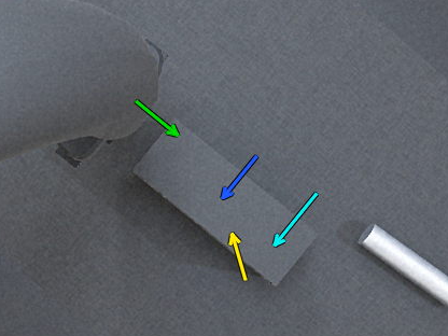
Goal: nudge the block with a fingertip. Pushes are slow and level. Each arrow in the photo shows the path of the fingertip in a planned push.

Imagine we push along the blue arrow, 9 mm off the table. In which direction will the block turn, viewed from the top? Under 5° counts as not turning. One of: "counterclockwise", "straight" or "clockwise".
straight
